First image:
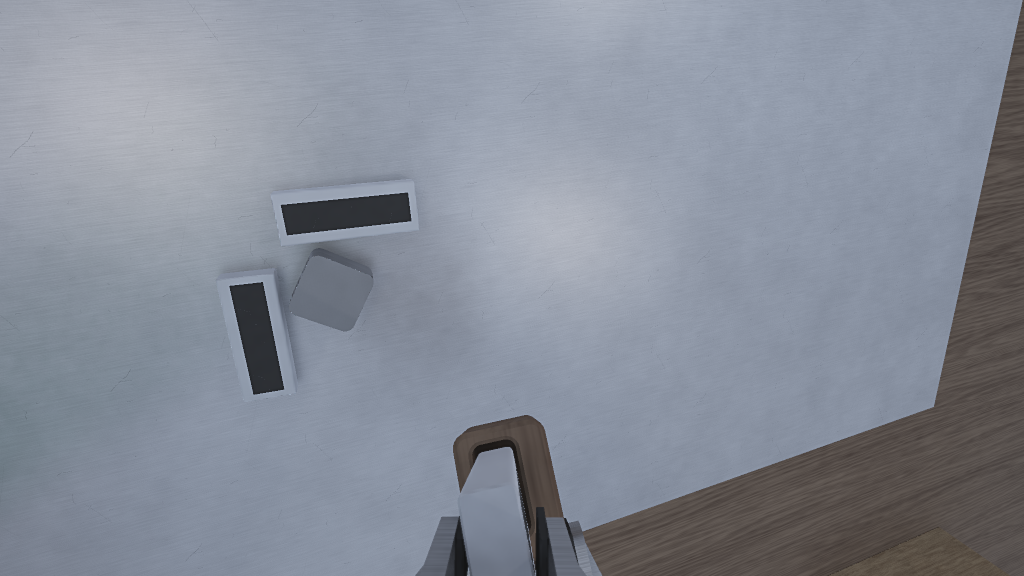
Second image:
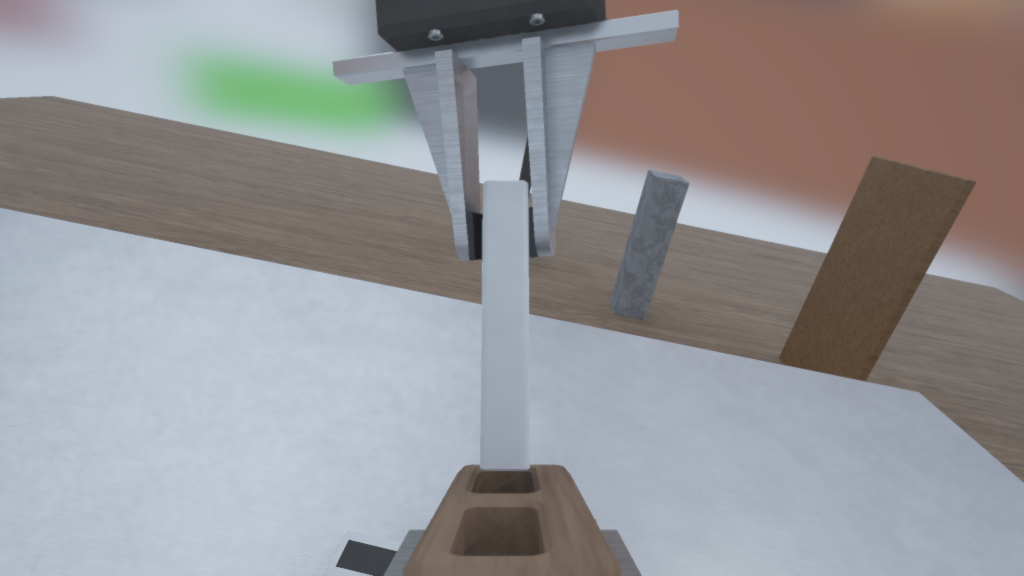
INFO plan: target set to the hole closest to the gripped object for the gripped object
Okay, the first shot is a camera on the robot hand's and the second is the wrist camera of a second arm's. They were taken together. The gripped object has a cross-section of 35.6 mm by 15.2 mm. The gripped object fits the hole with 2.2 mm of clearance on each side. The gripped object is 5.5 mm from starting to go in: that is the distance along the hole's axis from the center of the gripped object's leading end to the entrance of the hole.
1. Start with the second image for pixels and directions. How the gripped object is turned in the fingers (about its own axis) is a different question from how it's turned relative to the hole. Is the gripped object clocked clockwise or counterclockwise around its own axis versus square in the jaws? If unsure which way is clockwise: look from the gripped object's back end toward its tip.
Counterclockwise
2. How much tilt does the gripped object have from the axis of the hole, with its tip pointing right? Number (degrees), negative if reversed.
0.0
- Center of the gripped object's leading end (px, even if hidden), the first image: (502, 492)
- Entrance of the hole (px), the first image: (501, 489)
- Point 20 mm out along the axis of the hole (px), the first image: (500, 499)
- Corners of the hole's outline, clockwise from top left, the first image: (470, 447), (514, 437), (533, 534), (488, 544)
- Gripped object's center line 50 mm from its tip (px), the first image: (501, 521)
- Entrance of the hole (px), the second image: (504, 477)
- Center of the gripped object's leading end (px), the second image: (505, 460)
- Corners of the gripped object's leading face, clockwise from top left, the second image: (487, 452), (525, 452), (527, 470), (481, 470)
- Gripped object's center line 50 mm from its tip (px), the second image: (506, 312)
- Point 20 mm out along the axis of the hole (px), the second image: (504, 416)
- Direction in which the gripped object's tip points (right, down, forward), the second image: [0.00, 0.98, -0.18]
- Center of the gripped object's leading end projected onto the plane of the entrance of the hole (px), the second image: (505, 478)
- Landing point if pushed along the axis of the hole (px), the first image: (502, 490)
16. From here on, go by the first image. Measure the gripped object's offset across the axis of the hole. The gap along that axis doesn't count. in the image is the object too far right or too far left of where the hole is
too far right
